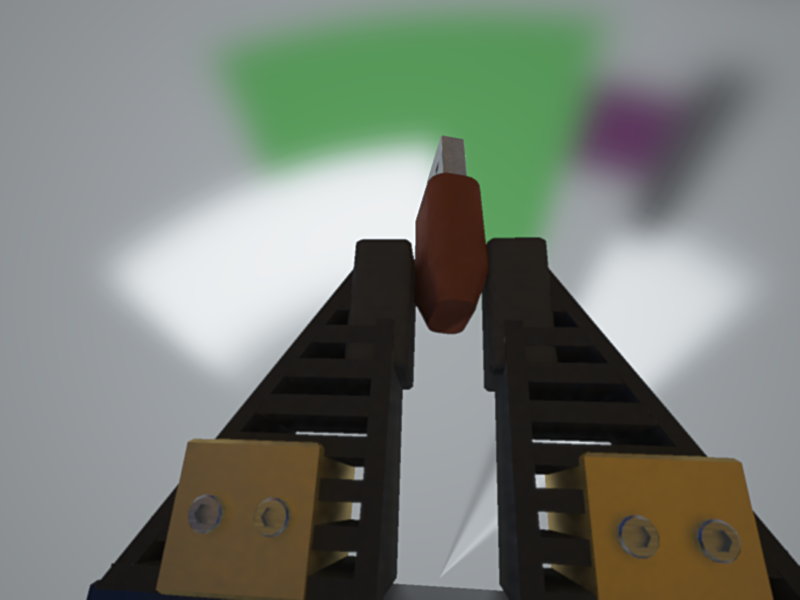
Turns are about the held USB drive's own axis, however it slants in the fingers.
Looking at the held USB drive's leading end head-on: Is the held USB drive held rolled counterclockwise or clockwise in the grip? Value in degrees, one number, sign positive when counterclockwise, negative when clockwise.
16

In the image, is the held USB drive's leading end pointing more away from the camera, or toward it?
away
